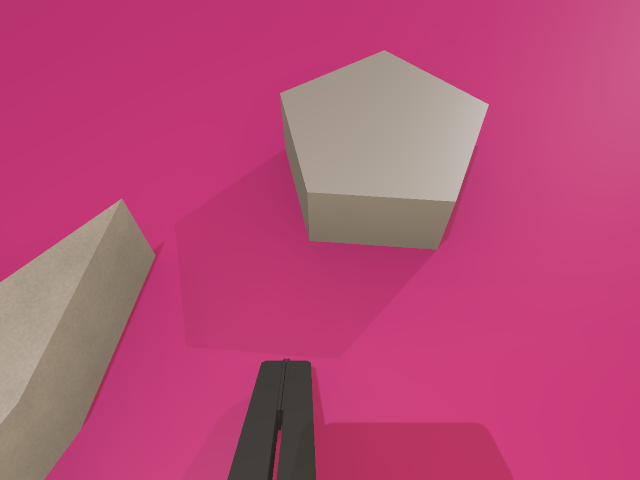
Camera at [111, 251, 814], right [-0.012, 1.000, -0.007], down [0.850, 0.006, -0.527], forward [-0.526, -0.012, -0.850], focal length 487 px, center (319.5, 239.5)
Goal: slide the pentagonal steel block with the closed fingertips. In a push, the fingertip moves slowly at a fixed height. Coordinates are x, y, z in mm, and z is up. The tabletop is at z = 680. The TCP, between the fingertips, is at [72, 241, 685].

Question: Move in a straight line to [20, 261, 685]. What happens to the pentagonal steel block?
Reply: It slides along with almost no turn.
